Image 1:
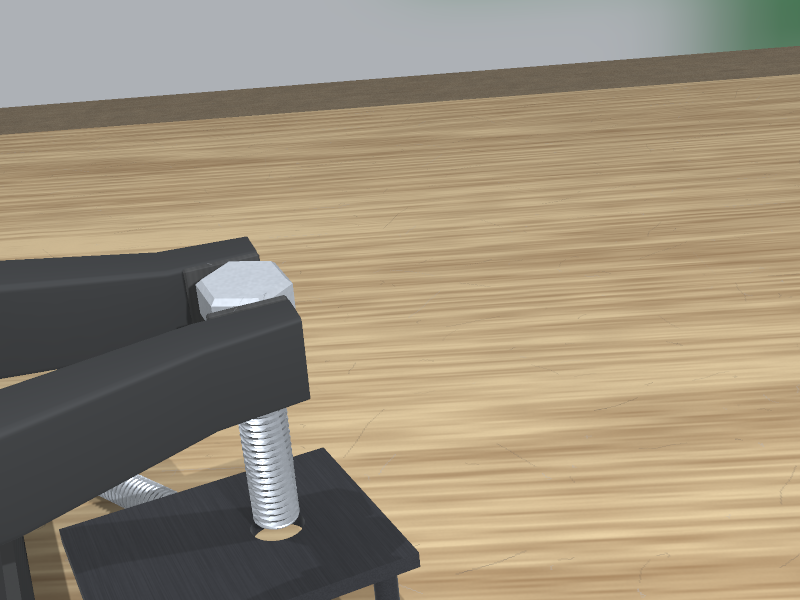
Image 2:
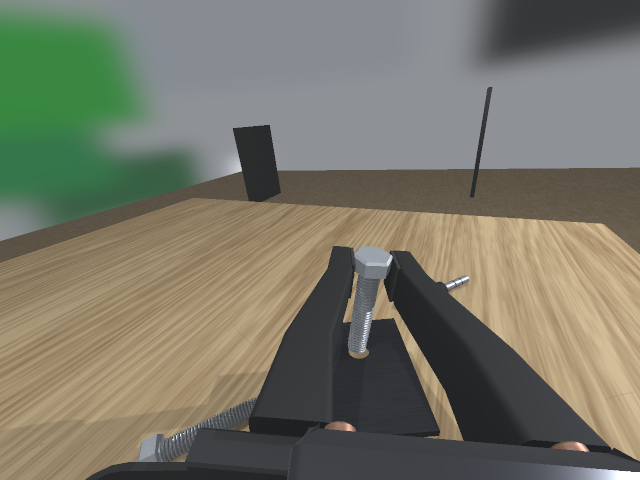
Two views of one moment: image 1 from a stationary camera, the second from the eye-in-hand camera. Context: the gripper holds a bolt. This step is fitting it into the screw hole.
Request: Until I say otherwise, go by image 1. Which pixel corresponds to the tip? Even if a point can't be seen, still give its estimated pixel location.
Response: [276, 514]
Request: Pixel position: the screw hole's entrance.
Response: [277, 525]
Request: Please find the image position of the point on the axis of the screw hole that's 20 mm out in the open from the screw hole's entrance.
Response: [265, 441]
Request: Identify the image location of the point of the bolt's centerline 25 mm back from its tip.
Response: [262, 418]
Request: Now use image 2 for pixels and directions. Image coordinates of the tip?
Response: [356, 346]
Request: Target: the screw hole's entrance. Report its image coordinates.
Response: [358, 349]
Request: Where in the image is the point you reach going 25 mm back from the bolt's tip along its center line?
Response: [363, 310]
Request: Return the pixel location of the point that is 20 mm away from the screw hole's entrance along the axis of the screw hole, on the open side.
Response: [357, 320]
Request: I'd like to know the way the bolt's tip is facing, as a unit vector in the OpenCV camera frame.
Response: [-0.06, 0.89, 0.45]
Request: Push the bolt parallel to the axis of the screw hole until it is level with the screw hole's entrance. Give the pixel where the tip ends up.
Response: [356, 349]
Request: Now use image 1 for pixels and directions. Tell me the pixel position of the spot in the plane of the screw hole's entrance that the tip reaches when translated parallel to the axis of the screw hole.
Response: [277, 522]
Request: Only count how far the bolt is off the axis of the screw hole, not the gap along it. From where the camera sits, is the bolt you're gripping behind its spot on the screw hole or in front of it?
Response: Behind
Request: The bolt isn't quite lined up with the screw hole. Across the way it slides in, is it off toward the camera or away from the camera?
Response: away
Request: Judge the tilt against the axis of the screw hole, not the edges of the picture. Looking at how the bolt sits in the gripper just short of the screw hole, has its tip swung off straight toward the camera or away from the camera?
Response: Its tip has swung 9° away from the camera.
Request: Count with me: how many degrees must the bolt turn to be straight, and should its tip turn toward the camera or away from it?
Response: 9 degrees, toward the camera.
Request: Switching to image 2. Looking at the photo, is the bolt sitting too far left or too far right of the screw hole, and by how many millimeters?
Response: Too far left, 0.9 mm
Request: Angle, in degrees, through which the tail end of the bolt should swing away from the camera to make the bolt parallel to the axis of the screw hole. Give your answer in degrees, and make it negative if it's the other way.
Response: 1
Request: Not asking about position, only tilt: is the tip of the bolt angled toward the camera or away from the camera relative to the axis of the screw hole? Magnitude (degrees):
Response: 1° away
